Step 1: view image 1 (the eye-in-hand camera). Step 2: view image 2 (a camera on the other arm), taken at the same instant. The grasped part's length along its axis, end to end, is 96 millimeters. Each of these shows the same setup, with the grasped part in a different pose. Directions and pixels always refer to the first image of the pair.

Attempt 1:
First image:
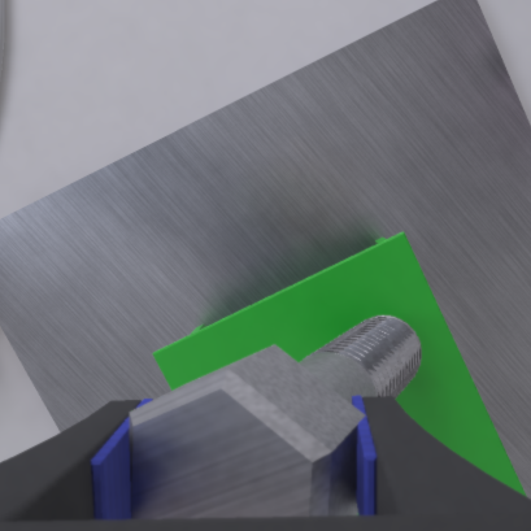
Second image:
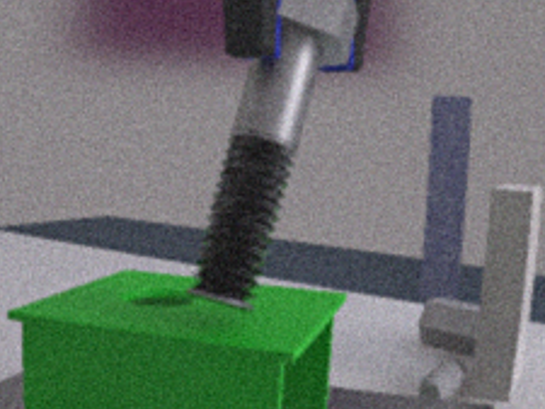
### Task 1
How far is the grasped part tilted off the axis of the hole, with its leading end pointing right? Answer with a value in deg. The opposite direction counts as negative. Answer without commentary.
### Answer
19

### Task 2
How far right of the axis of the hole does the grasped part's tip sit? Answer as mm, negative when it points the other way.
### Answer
16

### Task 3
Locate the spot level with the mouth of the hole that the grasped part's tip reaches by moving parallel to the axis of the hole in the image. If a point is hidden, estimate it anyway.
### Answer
(384, 346)

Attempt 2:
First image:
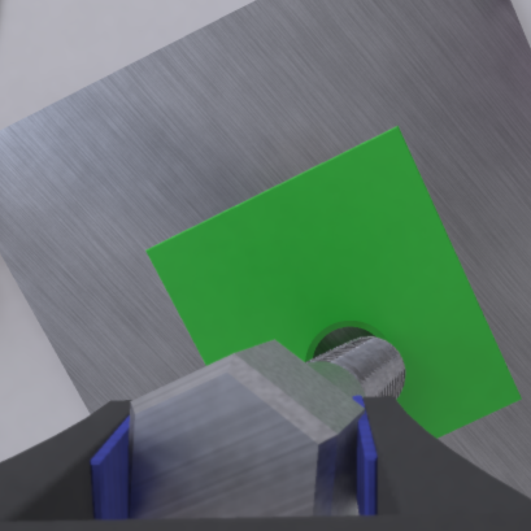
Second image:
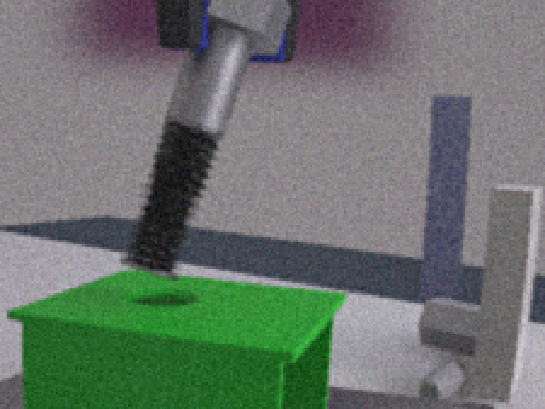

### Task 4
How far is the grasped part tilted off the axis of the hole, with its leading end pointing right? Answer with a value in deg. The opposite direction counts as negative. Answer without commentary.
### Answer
17

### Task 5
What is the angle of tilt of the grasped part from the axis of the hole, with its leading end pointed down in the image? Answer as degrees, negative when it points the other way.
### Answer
4

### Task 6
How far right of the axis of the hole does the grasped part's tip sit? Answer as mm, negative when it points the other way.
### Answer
5

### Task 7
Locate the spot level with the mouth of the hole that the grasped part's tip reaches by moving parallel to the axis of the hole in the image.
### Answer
(368, 364)

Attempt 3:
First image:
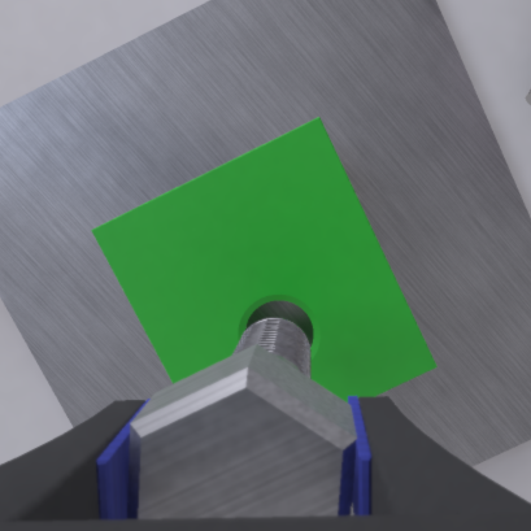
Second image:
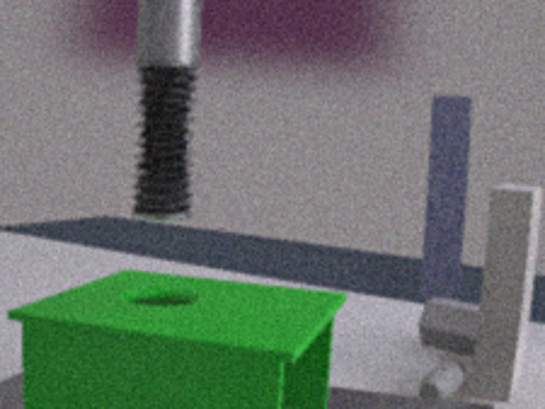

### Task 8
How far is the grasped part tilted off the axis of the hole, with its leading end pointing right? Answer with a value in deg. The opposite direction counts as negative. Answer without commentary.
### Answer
0

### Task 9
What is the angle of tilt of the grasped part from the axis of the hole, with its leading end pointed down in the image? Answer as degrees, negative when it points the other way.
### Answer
0

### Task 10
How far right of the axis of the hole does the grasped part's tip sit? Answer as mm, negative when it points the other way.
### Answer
0

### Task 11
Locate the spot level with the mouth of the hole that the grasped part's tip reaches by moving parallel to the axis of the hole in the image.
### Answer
(279, 335)

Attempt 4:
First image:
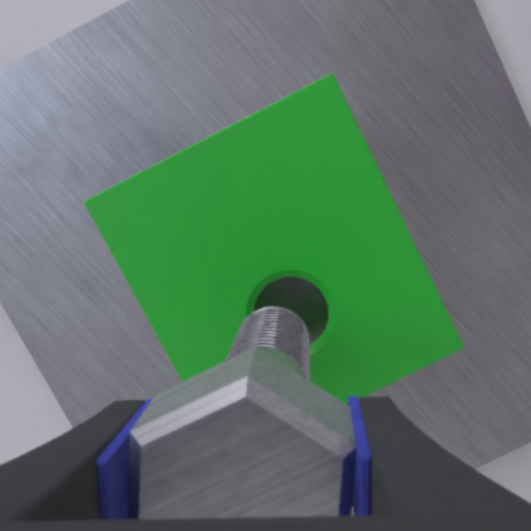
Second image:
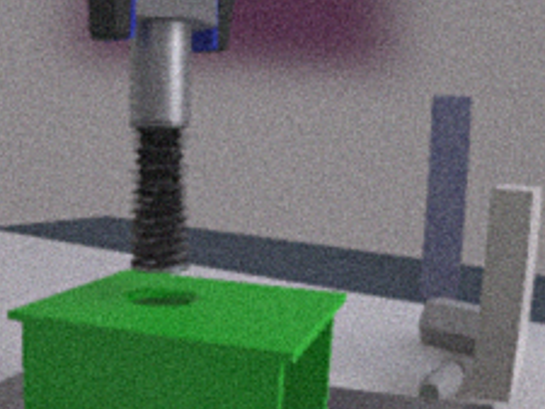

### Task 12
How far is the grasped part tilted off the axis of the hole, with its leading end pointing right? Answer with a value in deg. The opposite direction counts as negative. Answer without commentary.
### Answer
0

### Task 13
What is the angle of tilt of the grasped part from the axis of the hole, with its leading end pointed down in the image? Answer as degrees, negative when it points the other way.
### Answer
-3

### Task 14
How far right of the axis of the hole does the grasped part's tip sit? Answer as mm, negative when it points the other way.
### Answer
-4

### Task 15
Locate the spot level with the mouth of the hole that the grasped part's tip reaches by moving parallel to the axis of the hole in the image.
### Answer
(275, 335)
